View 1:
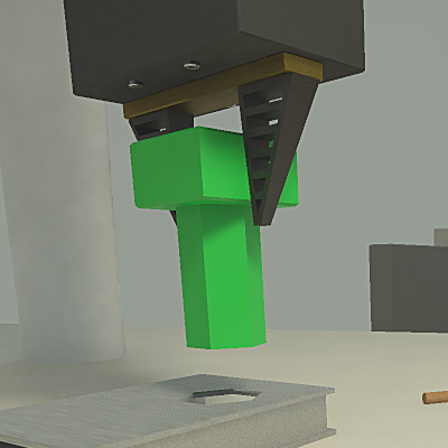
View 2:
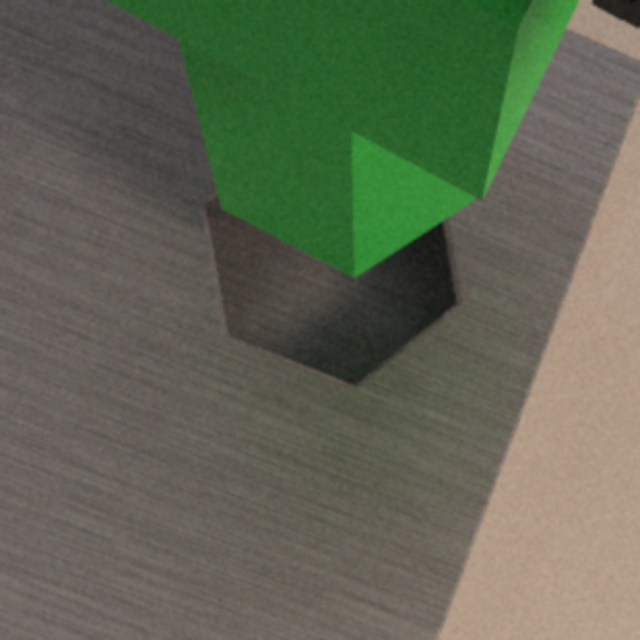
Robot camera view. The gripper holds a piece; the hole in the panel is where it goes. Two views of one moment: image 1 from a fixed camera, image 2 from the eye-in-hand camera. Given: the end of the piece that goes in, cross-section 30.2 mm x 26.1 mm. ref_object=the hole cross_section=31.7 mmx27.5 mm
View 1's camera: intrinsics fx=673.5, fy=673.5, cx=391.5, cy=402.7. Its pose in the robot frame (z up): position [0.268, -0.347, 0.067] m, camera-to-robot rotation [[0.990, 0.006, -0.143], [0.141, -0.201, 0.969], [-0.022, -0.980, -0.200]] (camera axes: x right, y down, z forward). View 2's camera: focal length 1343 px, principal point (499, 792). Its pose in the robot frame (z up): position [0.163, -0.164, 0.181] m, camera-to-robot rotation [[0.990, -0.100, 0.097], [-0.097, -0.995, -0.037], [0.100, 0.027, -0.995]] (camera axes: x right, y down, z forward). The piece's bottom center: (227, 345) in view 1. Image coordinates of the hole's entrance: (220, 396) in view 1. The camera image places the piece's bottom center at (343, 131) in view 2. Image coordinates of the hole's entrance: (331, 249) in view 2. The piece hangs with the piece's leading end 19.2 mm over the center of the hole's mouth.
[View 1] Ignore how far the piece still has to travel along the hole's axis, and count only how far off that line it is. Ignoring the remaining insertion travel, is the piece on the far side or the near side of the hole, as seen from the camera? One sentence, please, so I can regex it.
It is on the far side.
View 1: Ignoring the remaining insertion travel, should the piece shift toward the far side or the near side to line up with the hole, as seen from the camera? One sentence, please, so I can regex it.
It should shift toward the near side.
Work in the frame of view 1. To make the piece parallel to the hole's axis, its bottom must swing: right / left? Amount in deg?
0 degrees
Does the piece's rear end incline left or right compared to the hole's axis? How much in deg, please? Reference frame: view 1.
0 degrees
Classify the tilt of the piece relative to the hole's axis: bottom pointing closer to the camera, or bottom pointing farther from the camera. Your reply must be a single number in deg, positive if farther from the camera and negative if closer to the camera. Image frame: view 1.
0
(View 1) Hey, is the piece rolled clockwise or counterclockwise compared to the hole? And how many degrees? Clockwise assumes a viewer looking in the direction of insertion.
5 degrees clockwise
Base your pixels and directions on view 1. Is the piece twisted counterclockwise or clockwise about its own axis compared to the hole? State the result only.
clockwise
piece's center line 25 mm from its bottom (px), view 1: (222, 279)
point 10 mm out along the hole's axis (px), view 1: (218, 370)
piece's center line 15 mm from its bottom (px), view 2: (340, 55)
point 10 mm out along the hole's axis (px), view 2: (329, 216)
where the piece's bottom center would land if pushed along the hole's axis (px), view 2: (345, 206)
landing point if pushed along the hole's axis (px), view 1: (230, 393)
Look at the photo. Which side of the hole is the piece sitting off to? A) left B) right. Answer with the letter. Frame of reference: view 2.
B
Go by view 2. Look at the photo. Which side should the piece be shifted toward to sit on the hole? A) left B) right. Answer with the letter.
A
